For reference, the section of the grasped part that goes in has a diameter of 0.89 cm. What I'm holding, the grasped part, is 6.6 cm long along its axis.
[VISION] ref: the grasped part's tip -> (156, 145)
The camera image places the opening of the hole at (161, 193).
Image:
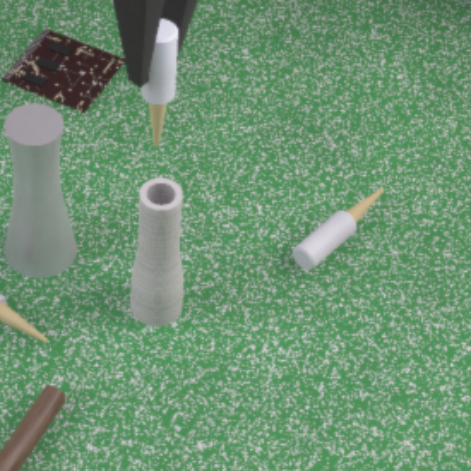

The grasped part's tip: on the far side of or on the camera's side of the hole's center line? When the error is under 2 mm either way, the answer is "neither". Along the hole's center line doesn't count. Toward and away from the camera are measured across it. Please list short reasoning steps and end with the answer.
Tip at (156, 145), hole at (161, 193)
Gap along the axis ≈ 26.7 mm
Pushed straight in, it lands at (154, 187)
Its miss has a component of 6.6 px away from the camera
Scale that way ≈ 1.64 px/mm
Offset = 6.6 / 1.64 = 4.0 mm
Answer: far side
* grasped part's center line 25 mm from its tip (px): (157, 103)
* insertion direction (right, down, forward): [-0.04, 0.60, 0.80]
